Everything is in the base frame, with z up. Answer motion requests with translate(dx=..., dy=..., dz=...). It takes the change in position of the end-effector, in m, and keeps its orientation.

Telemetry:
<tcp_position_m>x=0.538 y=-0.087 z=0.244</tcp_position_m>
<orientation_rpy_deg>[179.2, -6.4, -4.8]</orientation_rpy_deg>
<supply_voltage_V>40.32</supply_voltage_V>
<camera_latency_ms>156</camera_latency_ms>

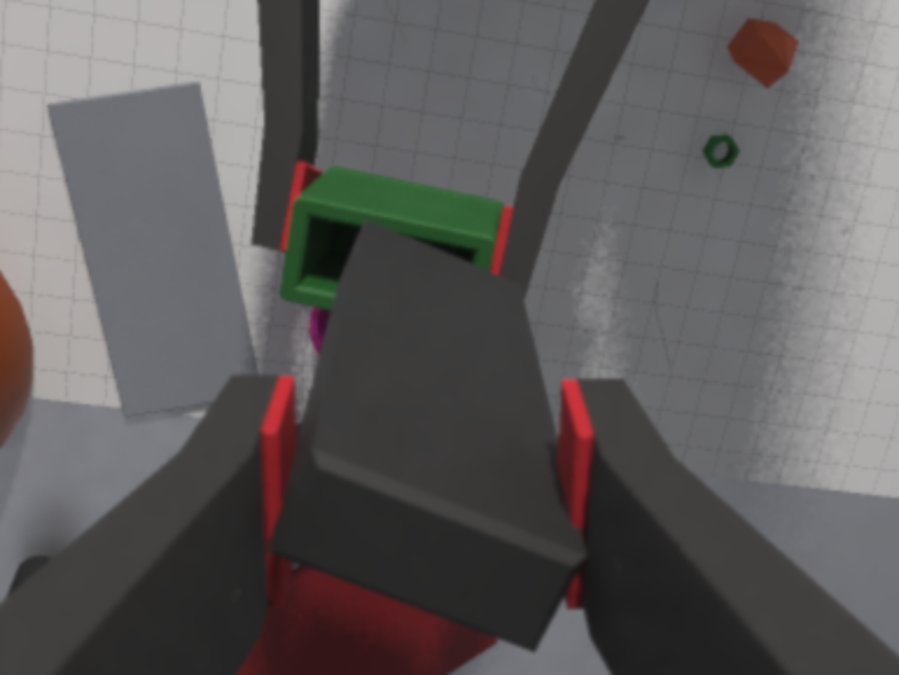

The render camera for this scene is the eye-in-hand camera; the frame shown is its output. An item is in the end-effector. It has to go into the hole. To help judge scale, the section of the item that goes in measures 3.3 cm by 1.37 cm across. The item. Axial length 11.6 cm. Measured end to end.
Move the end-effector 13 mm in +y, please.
translate(dx=0.000, dy=0.013, dz=0.000)
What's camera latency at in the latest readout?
156 ms
